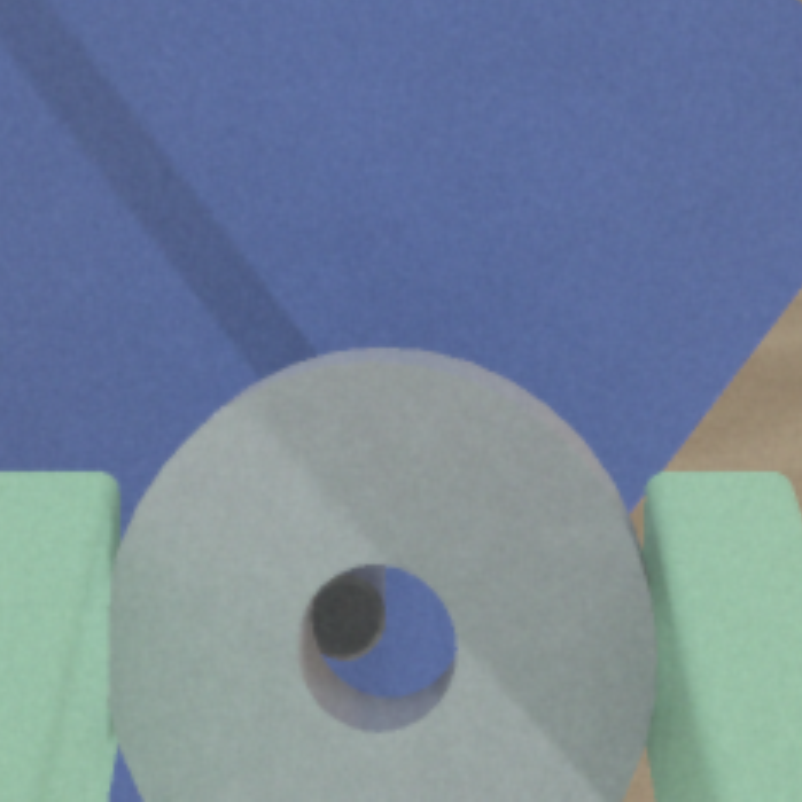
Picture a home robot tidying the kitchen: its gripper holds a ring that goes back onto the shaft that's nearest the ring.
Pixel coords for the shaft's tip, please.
(344,619)
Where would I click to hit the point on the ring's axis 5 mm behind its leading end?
(380,636)
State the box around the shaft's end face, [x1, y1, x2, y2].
[309, 583, 379, 655]
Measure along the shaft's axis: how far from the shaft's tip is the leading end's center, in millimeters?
7 mm
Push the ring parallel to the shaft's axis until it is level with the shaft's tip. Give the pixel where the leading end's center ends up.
(387,591)
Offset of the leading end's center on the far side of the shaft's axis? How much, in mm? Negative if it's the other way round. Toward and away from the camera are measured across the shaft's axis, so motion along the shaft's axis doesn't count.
-2
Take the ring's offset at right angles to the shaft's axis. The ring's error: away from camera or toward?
Toward the camera.
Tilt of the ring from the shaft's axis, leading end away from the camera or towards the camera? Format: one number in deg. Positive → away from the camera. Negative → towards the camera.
1
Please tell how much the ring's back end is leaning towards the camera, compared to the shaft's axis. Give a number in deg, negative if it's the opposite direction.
1
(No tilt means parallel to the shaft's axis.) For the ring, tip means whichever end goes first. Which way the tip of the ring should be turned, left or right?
It should be turned to the left.
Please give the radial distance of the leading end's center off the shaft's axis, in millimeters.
4 mm
